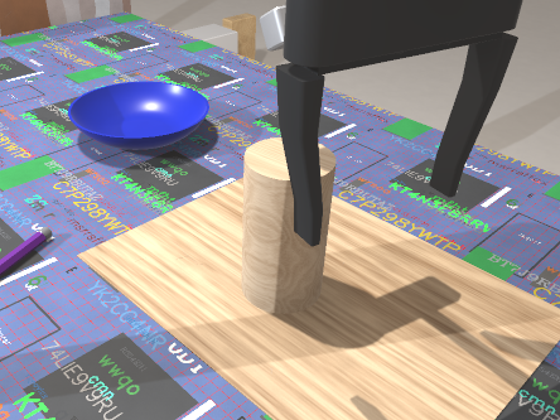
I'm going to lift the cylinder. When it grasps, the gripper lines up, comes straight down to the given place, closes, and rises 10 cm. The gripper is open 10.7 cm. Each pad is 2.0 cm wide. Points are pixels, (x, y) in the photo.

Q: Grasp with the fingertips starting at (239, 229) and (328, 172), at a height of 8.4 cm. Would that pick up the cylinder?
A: Yes
